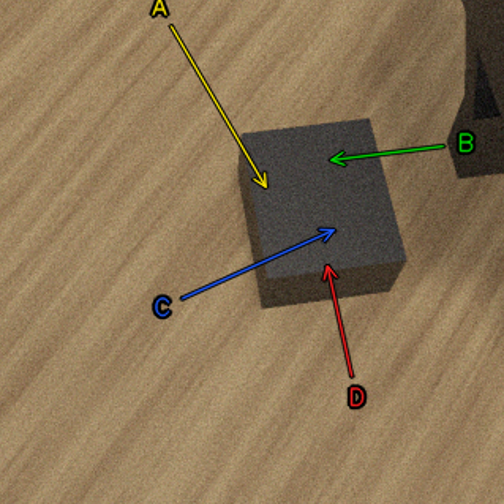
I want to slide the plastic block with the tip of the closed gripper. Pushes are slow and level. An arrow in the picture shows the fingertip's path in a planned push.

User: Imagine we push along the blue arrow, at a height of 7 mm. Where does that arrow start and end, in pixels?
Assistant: From (182, 298) to (333, 230)

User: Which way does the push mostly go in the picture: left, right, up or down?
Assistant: right

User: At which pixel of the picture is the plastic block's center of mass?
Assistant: (315, 213)

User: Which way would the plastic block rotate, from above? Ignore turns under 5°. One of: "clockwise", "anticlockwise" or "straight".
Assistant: anticlockwise
